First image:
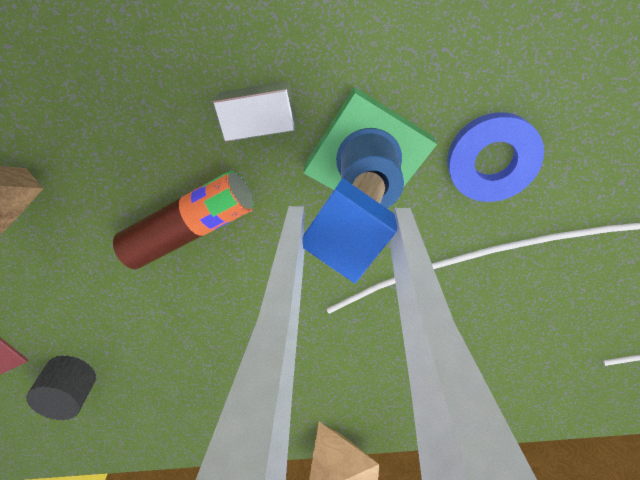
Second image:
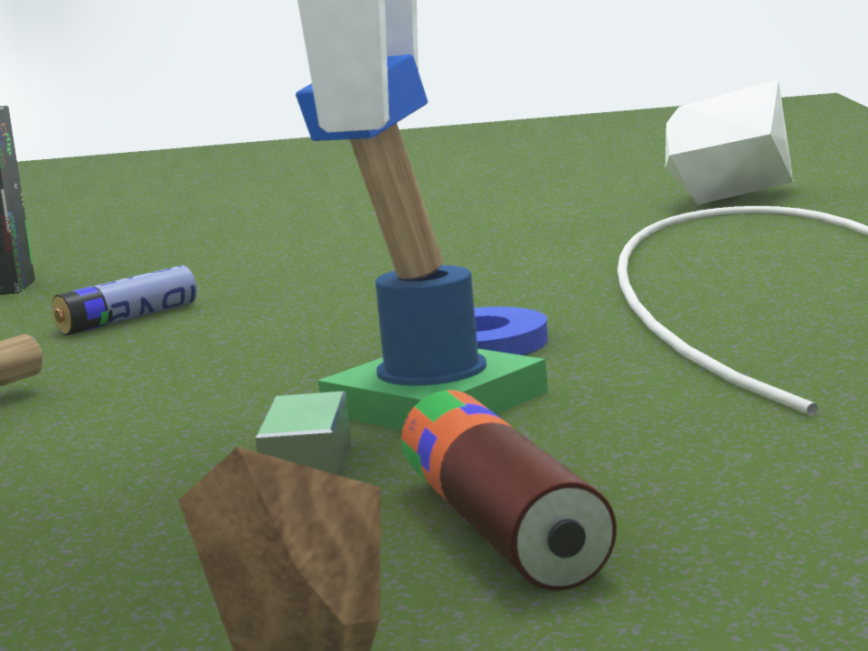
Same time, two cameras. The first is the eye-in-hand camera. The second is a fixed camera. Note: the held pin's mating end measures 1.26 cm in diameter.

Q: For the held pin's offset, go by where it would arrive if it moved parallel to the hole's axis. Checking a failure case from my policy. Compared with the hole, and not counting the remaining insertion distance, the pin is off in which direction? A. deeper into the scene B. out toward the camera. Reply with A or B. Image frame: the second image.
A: B
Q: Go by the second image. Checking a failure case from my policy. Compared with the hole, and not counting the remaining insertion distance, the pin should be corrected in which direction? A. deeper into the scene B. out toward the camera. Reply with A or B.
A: A
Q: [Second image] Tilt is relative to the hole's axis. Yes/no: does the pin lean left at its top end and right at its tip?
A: yes
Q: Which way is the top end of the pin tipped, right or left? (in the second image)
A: It's tipped left.
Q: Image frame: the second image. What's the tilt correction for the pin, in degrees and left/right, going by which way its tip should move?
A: 13° left
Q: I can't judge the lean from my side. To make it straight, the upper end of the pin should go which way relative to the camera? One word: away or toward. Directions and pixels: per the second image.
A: away
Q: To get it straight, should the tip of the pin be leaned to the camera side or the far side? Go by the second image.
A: Lean it 9° to the camera side.
